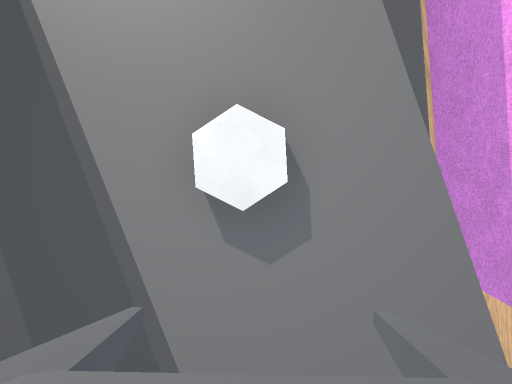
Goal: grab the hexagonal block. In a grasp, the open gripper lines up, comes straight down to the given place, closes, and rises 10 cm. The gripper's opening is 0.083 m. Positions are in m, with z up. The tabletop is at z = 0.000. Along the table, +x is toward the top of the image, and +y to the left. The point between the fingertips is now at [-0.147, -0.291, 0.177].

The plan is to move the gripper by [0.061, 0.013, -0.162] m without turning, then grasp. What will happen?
It's held firmly, and lifts cleanly.
